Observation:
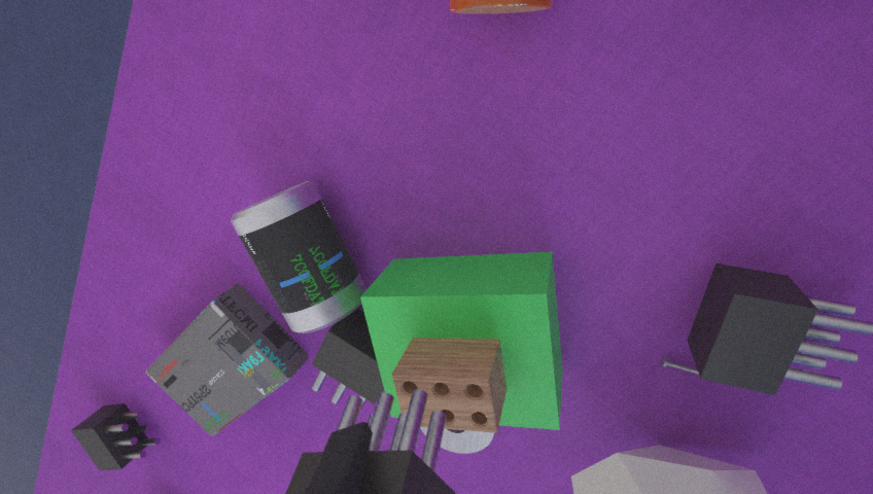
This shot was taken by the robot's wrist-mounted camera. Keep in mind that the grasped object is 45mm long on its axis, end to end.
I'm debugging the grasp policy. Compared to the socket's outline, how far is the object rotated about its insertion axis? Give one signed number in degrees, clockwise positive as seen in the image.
-13°

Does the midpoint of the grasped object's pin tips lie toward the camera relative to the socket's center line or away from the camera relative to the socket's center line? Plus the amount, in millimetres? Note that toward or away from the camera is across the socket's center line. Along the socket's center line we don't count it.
10 mm toward

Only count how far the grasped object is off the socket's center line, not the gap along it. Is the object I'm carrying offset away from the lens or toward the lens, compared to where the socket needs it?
It's offset toward the lens.
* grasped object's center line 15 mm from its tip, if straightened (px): (377,443)
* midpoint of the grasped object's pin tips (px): (396,406)

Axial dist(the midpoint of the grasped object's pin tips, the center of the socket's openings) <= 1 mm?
no

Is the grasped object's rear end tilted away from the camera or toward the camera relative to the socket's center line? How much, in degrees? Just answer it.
17° away

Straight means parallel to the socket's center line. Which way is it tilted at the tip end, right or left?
left

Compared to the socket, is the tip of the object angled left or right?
Left.
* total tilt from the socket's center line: 19°
